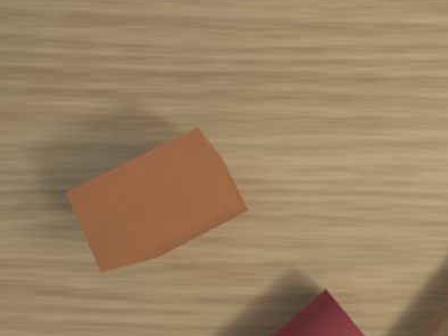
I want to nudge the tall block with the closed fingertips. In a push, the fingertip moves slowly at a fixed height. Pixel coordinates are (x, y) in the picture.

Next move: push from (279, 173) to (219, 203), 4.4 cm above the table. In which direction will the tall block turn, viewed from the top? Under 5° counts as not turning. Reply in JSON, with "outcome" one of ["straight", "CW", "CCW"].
{"outcome": "CW"}

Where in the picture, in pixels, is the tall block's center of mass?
(173, 203)

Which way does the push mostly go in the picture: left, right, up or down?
left
